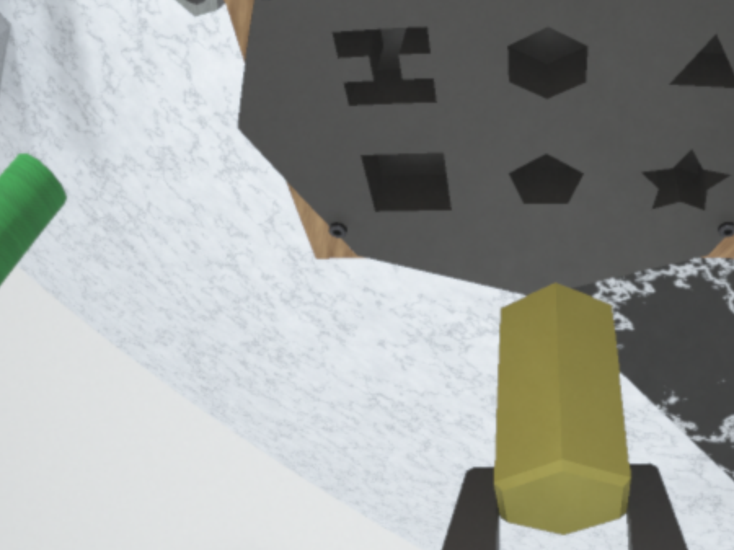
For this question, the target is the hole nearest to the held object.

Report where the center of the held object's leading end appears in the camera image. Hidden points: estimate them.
(556, 323)

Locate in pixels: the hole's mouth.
(547, 64)

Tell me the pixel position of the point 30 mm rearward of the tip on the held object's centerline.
(561, 454)

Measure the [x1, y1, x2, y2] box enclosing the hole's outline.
[507, 29, 588, 97]

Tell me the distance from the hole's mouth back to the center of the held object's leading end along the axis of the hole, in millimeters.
84 mm

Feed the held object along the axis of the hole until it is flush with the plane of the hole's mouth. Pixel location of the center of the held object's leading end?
(552, 64)

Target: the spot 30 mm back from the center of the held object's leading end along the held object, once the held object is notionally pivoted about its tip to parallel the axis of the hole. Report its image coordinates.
(559, 469)

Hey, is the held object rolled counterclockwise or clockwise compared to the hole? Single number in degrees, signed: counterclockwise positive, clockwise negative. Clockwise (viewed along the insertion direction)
2

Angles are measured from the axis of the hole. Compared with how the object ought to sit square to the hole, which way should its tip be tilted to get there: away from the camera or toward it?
Toward it
